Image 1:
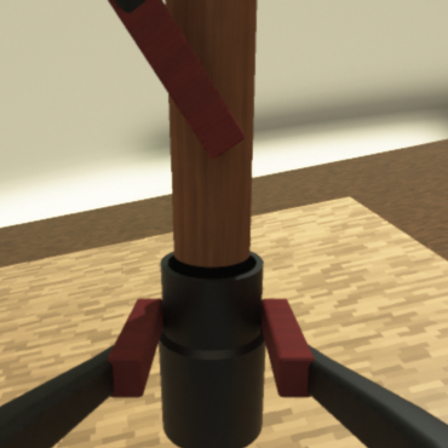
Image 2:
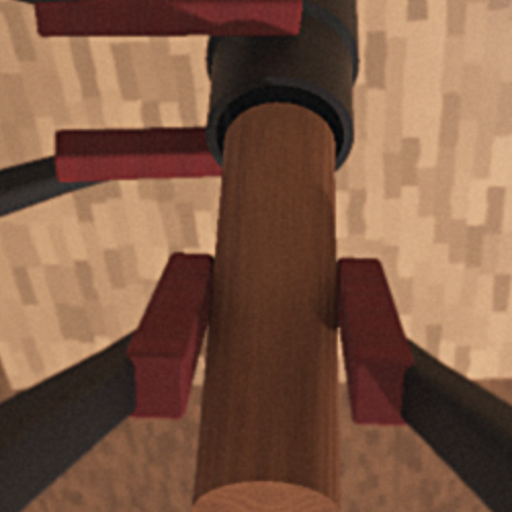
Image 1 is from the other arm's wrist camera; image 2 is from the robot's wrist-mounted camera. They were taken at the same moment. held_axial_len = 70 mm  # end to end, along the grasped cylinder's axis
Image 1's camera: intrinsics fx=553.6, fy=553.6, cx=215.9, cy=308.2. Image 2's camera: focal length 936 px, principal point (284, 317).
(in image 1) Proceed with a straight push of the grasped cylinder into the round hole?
Yes. It's lined up and straight, so slide it straight in.
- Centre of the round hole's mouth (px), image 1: (212, 261)
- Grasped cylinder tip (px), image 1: (212, 252)
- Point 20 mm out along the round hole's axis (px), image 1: (211, 183)
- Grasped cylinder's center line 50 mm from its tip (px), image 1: (211, 31)
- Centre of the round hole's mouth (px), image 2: (279, 137)
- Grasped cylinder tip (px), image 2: (279, 146)
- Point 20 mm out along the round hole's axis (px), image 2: (276, 219)
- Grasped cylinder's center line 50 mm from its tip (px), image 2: (271, 385)
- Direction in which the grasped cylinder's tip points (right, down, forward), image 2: [0.02, -0.79, 0.61]
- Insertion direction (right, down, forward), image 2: [0.02, -0.79, 0.61]
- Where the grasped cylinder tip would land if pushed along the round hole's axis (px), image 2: (279, 137)
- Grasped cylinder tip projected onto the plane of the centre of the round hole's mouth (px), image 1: (212, 261)
